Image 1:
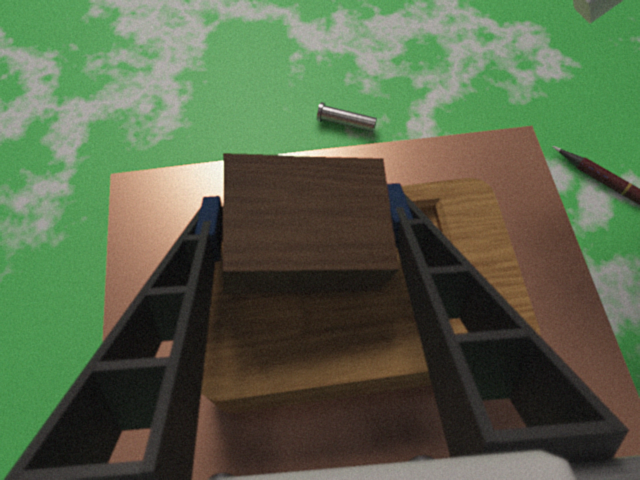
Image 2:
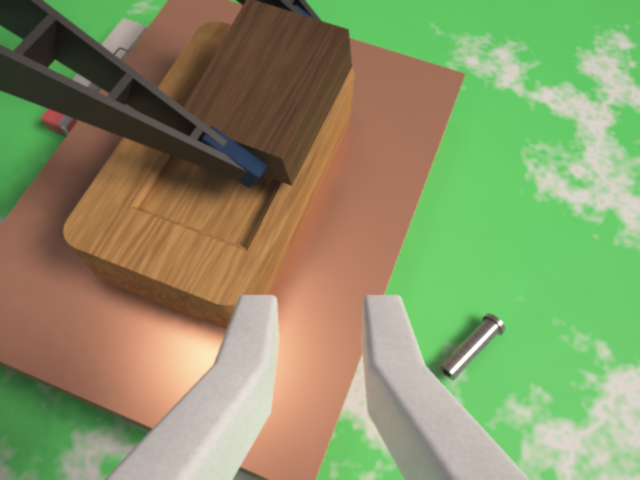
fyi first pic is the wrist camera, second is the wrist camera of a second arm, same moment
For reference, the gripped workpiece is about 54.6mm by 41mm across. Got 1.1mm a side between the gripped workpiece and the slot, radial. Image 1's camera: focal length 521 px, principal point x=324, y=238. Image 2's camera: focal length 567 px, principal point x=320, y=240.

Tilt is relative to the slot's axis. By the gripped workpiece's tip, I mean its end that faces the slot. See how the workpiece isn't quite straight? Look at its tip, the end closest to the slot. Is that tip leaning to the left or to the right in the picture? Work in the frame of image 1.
Left

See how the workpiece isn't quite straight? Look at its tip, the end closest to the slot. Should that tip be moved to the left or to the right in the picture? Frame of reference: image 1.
Right

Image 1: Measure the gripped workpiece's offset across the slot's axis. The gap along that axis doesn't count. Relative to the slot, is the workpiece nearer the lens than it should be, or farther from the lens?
Farther

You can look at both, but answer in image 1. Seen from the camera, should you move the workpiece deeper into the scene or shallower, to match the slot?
Shallower

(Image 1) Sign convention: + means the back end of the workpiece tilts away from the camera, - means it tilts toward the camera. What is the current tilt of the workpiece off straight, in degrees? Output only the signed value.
-2

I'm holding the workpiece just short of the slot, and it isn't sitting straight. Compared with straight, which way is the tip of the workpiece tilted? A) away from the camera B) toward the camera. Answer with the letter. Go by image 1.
A

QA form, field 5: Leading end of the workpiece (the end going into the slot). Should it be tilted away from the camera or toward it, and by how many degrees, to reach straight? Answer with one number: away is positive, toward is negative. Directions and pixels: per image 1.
-2°

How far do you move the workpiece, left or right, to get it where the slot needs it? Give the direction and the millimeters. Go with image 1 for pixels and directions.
27.5 mm right

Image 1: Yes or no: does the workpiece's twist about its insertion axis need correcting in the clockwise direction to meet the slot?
No

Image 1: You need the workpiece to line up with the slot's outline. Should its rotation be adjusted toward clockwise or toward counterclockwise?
It should be adjusted toward counterclockwise.

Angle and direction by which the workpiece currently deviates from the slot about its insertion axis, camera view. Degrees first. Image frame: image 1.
3° clockwise
